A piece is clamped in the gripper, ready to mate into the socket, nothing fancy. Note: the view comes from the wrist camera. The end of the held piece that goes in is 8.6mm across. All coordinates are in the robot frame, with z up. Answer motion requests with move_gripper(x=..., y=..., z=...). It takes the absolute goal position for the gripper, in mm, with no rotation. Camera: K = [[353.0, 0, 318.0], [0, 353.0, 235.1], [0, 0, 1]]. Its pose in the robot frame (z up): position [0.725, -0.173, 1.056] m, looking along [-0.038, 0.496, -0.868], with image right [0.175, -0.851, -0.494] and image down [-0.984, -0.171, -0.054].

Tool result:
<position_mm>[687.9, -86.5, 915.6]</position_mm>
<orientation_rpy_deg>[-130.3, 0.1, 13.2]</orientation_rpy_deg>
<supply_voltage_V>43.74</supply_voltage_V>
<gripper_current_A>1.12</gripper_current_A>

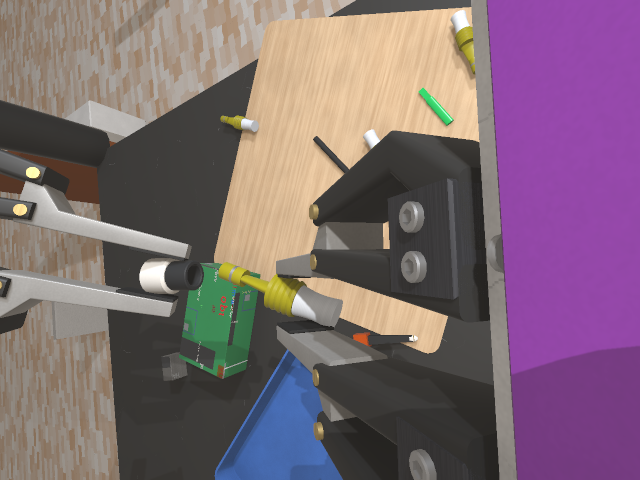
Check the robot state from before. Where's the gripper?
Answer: [687.9, -86.5, 915.6]
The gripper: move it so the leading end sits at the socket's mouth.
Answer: move_gripper(x=686.6, y=-88.9, z=935.1)
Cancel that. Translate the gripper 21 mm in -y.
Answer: move_gripper(x=687.9, y=-107.5, z=915.6)
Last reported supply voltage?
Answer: 43.74 V
